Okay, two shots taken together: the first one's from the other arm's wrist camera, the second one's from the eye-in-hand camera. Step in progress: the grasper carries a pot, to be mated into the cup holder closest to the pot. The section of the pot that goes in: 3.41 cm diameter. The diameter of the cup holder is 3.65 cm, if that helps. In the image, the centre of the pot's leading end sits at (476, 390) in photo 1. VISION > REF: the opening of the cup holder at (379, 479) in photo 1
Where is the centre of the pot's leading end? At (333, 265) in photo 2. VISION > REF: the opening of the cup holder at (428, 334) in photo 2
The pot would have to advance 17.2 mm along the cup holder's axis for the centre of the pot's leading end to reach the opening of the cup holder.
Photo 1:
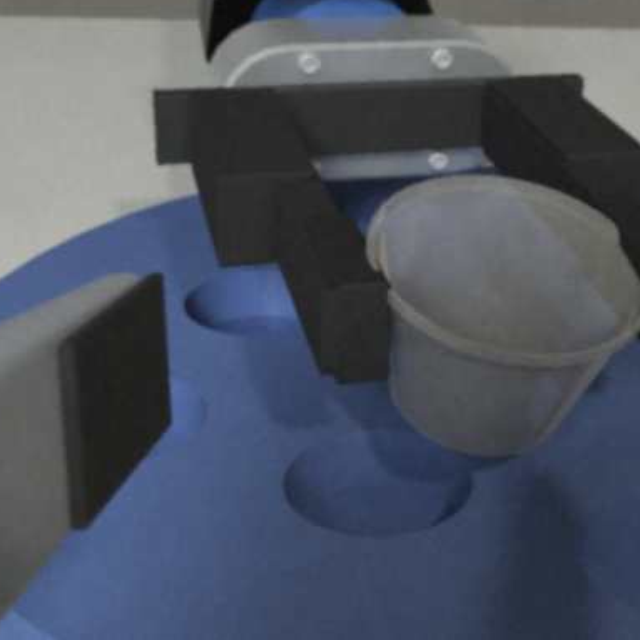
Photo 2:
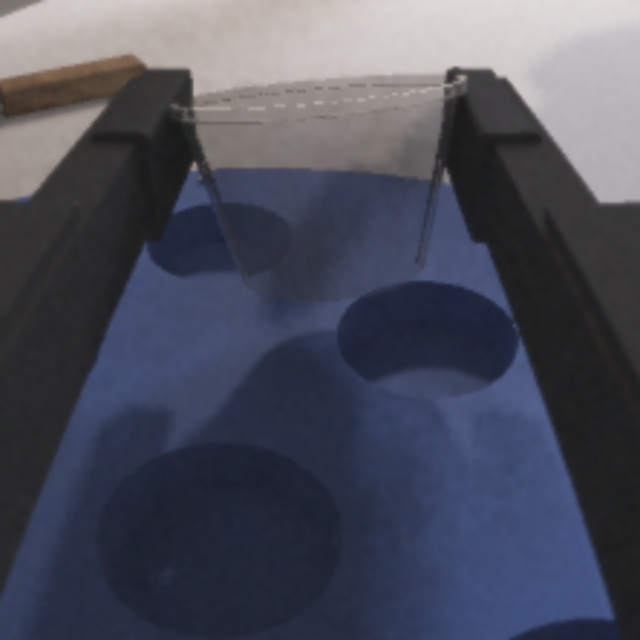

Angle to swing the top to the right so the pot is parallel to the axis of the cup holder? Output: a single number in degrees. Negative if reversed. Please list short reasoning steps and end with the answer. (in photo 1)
Leading end at (476, 390)
30 mm back along its center line: (509, 270)
If it were straight, that would be at (483, 248)
The difference has a component of 25.2 px to the right
At about 5.47 px/mm, that's 25.2 / 5.47 = 4.6 mm
Its top leans asin(4.6 / 30) = 9° that way, so its leading end points to the left
Answer: -9

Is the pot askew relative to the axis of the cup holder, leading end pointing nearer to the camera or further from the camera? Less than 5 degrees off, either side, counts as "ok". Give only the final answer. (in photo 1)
Further

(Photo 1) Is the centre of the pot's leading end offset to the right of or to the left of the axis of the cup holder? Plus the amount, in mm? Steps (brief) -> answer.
Leading end at (476, 390), cup holder at (379, 479)
Gap along the axis ≈ 17.2 mm
Pushed straight in, it lands at (473, 467)
Its miss has a component of 93.5 px to the right
Scale that way ≈ 5.13 px/mm
Offset = 93.5 / 5.13 = 18.2 mm
Answer: 18.2 mm right

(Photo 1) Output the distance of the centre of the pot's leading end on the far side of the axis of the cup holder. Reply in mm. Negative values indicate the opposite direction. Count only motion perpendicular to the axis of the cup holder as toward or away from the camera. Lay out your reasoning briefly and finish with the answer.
Photo 1: leading end at (476, 390), cup holder at (379, 479)
Photo 2: leading end at (333, 265), cup holder at (428, 334)
Let g be the gap along the axis, d the offset away from photo 1's camera, and s the offset to the right in photo 1
s ≈ 18.2 mm
In photo 1 it looks 16.6 mm out along the axis: 0.83 g + 0.56 d - 0.02 s = 16.6
In photo 2 it looks 10.9 mm out along the axis: 0.76 g - 0.65 d + 0.06 s = 10.9
Solving: g = 17.1 mm, d = 4.9 mm
Answer: +4.9

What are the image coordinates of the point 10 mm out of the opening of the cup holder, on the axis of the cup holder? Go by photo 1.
(379, 435)

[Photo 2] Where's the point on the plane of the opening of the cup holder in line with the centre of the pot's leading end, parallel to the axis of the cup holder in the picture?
(333, 335)

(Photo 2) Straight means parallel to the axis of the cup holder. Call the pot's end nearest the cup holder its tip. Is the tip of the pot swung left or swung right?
It's swung right.

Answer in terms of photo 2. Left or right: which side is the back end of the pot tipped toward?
Left
